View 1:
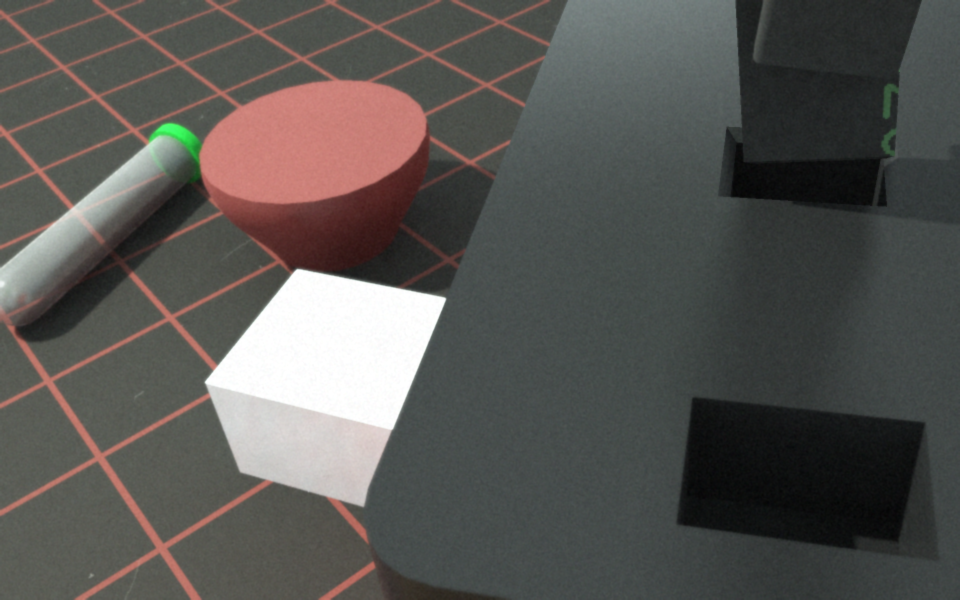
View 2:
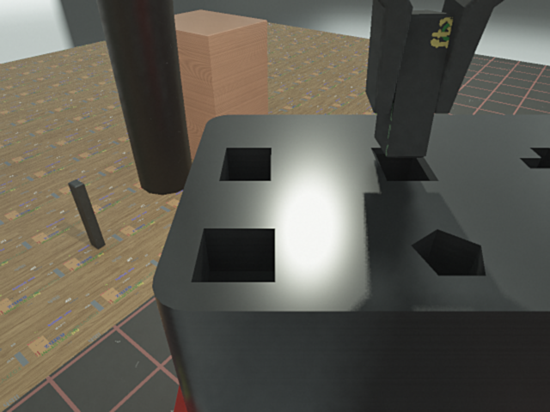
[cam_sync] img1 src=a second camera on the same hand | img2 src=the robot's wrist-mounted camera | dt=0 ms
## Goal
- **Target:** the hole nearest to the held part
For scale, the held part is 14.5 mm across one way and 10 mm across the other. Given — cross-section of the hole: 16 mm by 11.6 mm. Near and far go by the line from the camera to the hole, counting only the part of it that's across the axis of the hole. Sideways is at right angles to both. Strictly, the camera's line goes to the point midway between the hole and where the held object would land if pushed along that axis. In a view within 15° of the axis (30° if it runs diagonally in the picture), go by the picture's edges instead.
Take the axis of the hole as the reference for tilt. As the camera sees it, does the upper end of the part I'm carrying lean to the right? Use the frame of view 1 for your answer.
No
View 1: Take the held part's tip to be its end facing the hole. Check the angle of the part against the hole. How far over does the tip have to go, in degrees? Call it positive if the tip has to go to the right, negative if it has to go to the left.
-6°
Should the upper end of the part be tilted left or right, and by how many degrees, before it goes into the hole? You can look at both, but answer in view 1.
Right, 6 degrees
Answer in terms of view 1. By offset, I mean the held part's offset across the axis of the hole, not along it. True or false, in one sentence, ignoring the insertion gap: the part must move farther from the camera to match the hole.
True, it must move farther from the camera.
